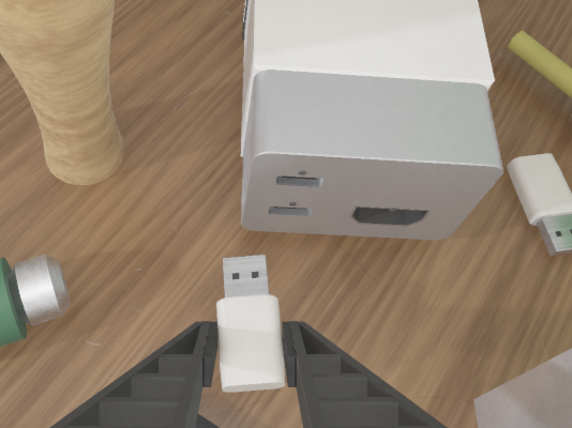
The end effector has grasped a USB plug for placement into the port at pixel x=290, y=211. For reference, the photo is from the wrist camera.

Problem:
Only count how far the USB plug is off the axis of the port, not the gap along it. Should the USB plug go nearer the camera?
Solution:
No
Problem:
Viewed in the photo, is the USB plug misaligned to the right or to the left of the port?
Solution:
Left
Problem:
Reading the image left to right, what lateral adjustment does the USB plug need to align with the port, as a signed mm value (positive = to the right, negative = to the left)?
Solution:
+13 mm
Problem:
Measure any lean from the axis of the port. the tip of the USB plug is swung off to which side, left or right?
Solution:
left
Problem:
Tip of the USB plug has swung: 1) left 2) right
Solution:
1
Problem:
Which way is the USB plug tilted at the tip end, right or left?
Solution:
Left
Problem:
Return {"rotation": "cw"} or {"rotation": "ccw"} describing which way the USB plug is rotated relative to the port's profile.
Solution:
{"rotation": "ccw"}
